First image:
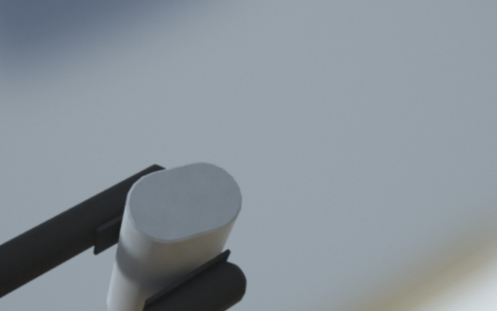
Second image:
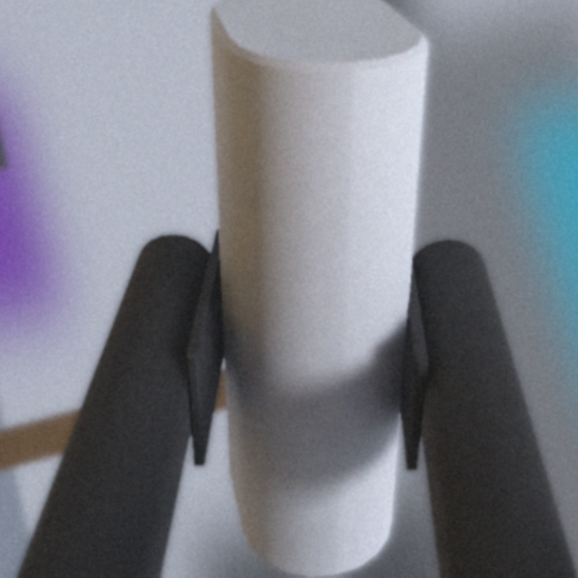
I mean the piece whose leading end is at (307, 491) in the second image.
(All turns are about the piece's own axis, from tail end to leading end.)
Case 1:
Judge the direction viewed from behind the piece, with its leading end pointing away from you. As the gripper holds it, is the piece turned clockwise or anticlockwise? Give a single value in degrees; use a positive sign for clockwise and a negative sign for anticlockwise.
-15
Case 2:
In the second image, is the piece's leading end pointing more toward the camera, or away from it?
away
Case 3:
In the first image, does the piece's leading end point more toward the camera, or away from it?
toward
